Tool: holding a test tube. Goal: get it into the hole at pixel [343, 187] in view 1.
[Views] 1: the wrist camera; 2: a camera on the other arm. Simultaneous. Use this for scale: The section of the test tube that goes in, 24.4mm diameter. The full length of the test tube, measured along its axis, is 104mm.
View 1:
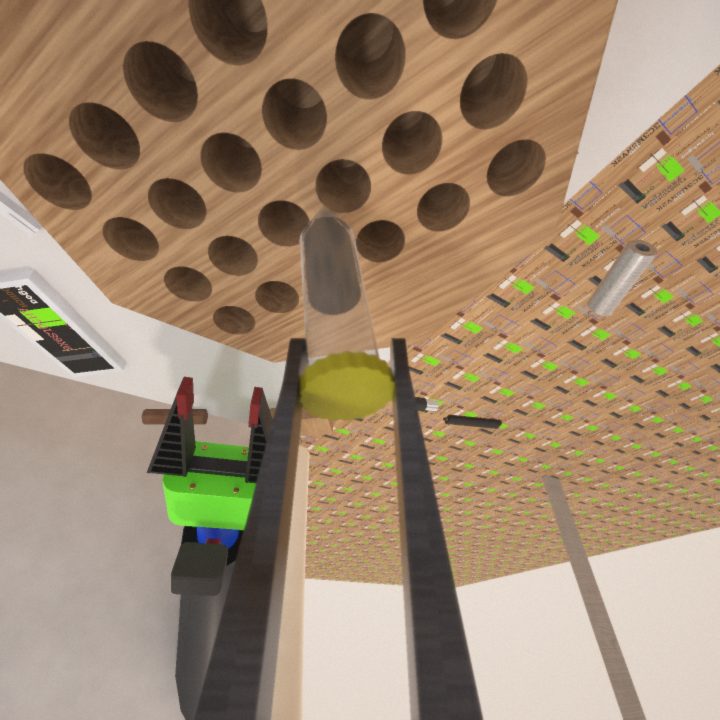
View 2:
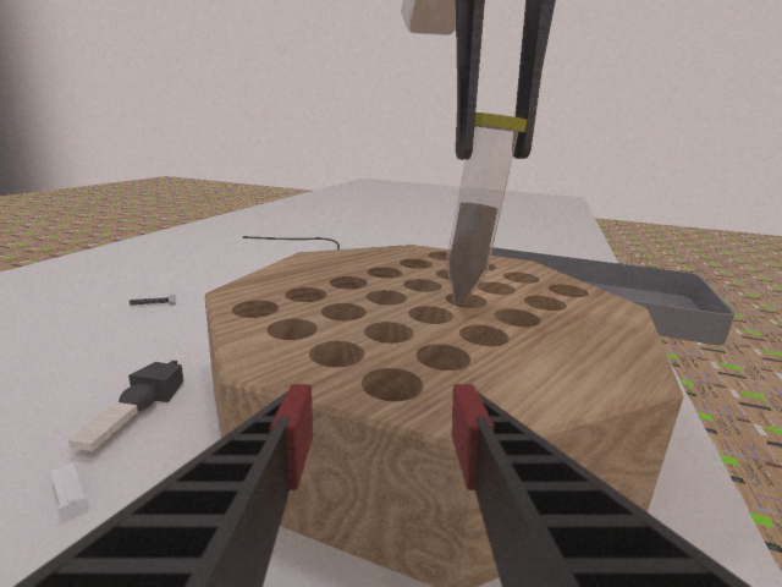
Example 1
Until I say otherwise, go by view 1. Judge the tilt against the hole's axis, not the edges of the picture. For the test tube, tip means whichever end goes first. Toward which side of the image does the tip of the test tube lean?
Left
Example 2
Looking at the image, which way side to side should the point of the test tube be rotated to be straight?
Right
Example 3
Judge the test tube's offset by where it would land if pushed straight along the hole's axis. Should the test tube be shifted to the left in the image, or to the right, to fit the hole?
It should be shifted to the right.
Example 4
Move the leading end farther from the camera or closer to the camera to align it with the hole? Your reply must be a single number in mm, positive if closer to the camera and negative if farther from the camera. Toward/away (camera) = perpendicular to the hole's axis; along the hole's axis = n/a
12.0
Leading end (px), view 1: (323, 214)
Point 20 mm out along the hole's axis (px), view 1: (343, 211)
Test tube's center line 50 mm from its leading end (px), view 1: (332, 283)
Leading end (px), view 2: (459, 302)
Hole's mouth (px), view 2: (466, 300)
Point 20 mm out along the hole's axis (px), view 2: (469, 269)
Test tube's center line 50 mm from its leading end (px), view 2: (476, 219)
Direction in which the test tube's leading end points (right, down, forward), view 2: [-0.14, 0.94, 0.32]
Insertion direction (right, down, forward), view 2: [-0.04, 0.94, 0.34]
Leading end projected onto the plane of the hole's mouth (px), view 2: (458, 307)
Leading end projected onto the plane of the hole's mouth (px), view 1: (323, 210)
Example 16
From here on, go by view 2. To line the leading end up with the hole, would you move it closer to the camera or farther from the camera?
Farther
